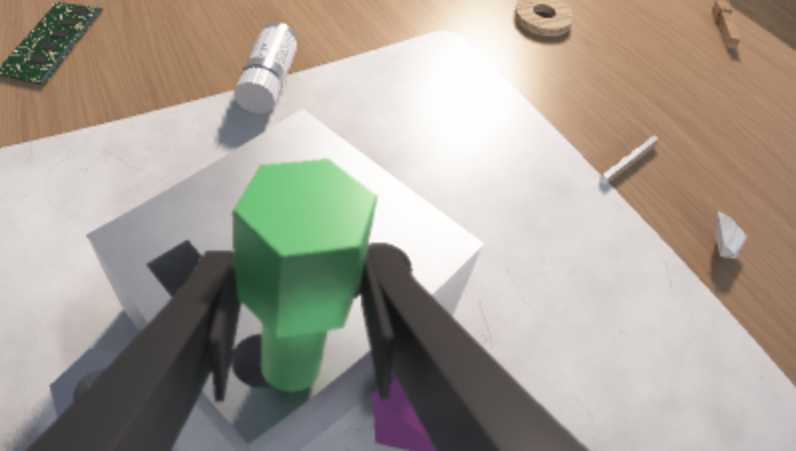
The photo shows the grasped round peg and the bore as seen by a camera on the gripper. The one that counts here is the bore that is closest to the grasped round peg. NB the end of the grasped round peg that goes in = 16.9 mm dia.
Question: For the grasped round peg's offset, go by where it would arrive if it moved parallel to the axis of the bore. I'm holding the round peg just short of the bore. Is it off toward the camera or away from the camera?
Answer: It's off toward the camera.

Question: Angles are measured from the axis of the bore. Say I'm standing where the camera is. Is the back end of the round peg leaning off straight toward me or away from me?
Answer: Away

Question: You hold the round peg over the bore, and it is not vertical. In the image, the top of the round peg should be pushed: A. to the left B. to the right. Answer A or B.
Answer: A

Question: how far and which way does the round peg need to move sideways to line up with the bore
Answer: 8.1 mm left

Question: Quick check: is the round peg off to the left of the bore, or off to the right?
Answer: It's off to the right.

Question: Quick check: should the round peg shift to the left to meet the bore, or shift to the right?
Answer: It should shift to the left.
